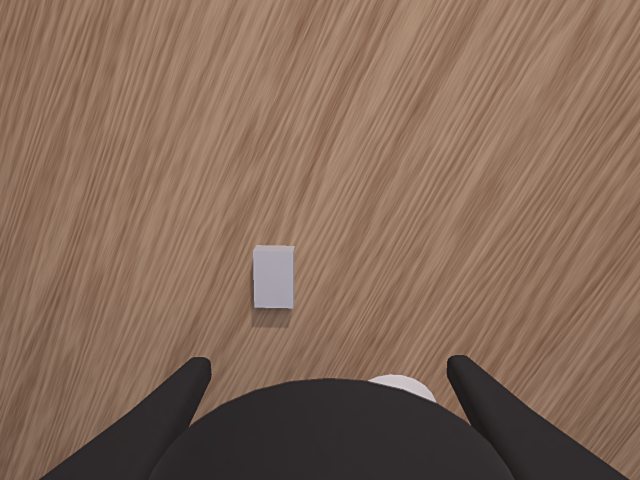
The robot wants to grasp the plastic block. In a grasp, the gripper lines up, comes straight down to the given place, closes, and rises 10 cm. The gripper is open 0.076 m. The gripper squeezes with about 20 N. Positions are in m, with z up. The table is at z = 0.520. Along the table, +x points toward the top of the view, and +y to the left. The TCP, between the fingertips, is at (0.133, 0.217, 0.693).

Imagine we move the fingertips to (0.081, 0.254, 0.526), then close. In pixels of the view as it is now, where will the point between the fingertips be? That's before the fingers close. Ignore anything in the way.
(275, 307)

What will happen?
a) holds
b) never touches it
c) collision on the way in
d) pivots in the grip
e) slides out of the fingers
e

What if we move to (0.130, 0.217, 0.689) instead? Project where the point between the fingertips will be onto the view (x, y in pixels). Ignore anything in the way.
(328, 368)

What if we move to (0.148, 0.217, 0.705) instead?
(329, 342)

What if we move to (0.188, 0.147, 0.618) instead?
(480, 173)

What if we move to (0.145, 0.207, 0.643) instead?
(351, 280)

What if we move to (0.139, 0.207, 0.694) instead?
(358, 352)

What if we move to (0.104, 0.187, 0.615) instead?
(384, 335)

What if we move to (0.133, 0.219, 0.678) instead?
(321, 344)

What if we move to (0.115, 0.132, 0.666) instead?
(543, 373)
